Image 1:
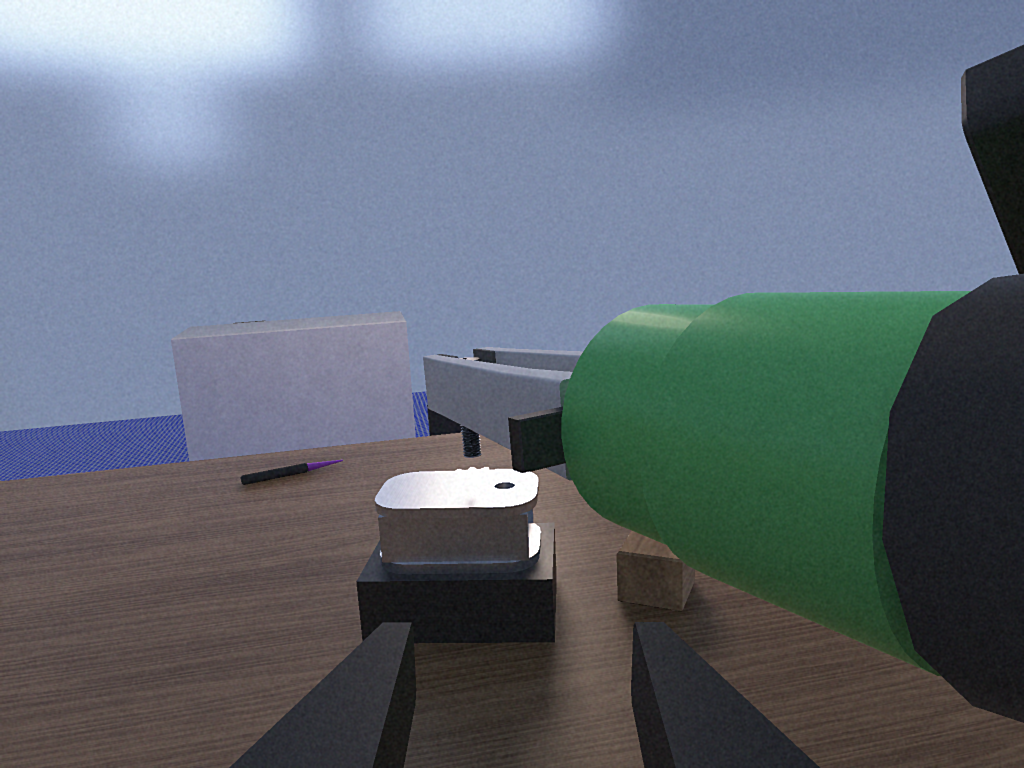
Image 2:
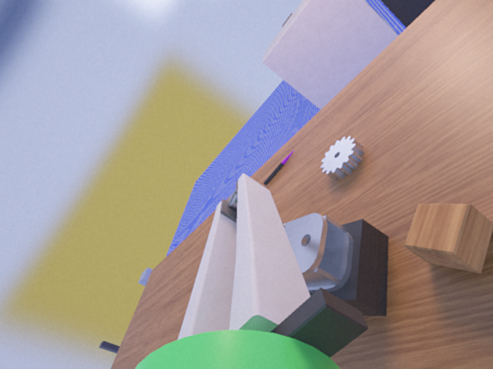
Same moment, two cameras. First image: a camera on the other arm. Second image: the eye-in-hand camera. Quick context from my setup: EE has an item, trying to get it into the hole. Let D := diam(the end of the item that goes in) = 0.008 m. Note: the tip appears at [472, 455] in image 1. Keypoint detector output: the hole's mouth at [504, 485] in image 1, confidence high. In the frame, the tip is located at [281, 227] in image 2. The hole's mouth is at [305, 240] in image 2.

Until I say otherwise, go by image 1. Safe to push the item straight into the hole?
No. Swing the item's back end 3.7° toward the camera, pivoting on its tip. Move the item 13 mm right and 8 mm toward the camera. Then push it straight in.
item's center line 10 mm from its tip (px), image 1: [470, 433]
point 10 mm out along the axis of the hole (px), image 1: [503, 463]
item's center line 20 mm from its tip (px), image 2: [259, 213]
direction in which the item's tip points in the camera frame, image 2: [0.81, 0.54, 0.25]
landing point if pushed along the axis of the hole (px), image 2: [294, 235]
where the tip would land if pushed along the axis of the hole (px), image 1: [474, 480]
